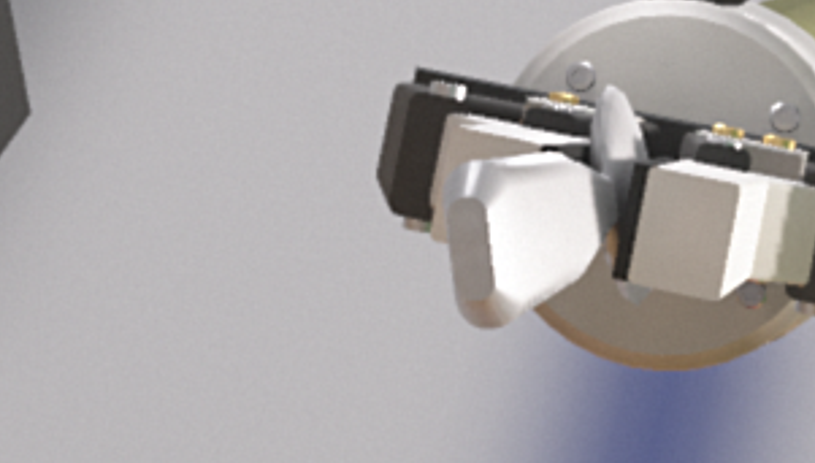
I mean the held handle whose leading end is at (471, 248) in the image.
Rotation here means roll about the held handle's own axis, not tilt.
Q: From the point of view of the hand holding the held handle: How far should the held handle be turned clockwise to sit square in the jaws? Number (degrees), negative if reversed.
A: -19
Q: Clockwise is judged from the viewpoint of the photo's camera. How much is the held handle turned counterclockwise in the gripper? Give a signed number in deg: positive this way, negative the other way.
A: 19
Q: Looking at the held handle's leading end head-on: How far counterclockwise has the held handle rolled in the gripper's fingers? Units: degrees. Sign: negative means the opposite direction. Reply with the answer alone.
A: 19
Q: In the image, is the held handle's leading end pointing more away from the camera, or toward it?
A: toward
